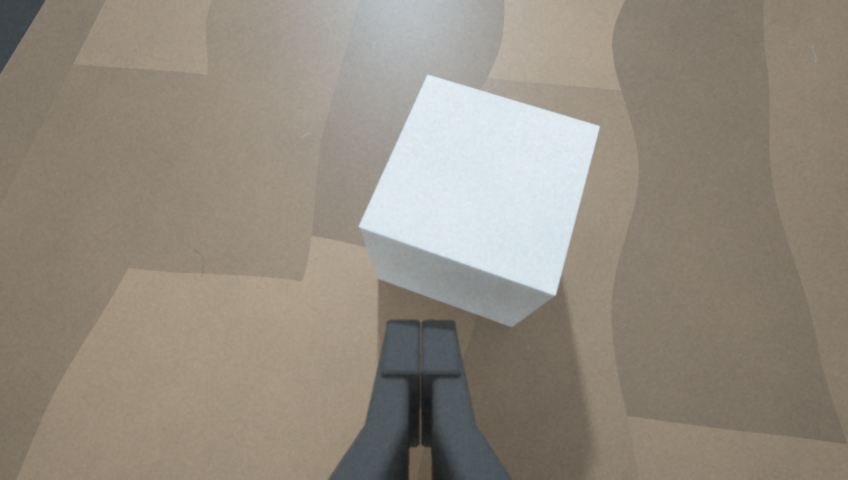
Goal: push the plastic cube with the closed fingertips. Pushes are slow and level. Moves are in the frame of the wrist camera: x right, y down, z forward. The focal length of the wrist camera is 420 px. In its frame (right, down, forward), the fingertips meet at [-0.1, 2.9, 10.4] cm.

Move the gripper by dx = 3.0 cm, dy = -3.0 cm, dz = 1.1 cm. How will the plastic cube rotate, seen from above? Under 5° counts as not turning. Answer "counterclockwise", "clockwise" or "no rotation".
counterclockwise

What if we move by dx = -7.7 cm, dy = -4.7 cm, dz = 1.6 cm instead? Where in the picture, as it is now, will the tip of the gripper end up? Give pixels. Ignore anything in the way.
[154, 176]

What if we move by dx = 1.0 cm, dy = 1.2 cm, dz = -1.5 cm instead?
[468, 430]
